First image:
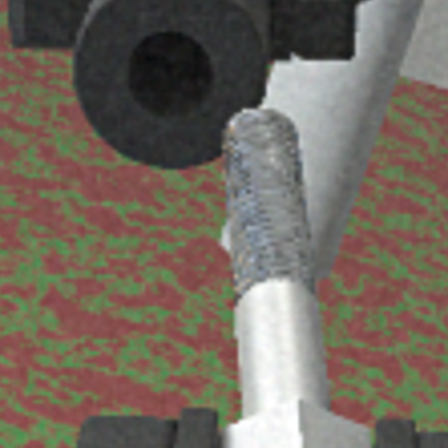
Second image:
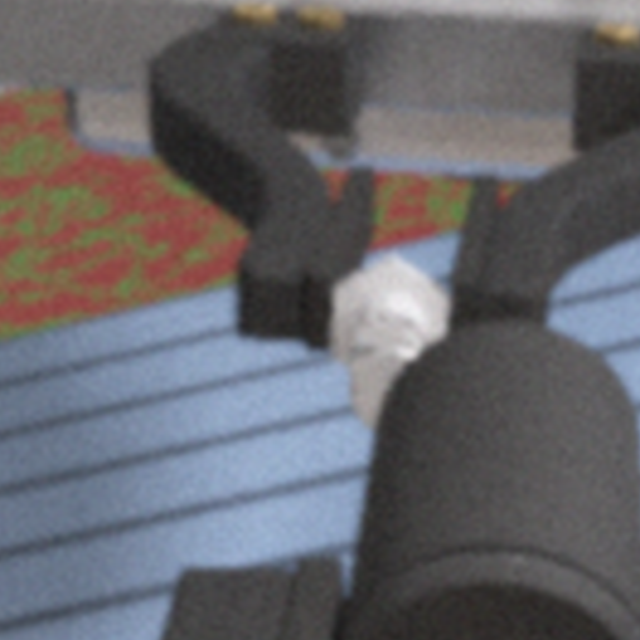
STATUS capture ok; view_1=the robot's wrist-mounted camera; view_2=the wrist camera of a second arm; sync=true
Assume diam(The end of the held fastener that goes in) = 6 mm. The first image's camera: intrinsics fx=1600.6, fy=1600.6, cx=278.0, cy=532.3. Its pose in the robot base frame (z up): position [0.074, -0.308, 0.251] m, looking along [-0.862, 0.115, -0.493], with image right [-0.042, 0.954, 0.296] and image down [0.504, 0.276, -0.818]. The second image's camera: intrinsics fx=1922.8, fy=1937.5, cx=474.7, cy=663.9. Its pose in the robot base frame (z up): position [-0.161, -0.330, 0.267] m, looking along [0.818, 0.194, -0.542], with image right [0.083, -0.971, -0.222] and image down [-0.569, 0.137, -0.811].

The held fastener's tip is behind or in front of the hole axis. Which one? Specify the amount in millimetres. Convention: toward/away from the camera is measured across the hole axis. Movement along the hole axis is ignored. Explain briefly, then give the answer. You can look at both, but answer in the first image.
The first image: tip at (260, 138), hole at (169, 75)
The second image: tip at (394, 394), hole at (507, 441)
Let g be the gap along the axis, d the offset away from the first image's camera, and s the offset to the right in the first image
s ≈ 7.7 mm
In the first image it looks 3.0 mm out along the axis: 0.26 g + 0.96 d - 0.1 s = 3.0
In the second image it looks 2.7 mm out along the axis: 0.47 g - 0.88 d - 0.09 s = 2.7
Solving: g = 9.7 mm, d = 1.3 mm
So: 1.3 mm behind

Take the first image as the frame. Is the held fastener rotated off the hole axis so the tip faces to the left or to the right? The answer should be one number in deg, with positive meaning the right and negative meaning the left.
-6

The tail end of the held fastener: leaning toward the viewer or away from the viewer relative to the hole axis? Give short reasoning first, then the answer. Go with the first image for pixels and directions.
If it were straight, the held fastener would be seen about 17° from end-on
It's seen about 35° from end-on
Its tail end leans 35 - 17 = 18° away from the viewer, so its tip points toward the viewer
So: away
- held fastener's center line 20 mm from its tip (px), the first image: (276, 307)
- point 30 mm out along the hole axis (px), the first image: (143, 195)
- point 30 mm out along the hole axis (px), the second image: (517, 247)
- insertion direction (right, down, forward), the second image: [-0.04, 0.57, -0.82]
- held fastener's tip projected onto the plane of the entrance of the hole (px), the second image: (382, 465)
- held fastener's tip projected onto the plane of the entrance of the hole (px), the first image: (261, 103)

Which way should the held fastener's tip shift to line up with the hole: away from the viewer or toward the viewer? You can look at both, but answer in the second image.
toward
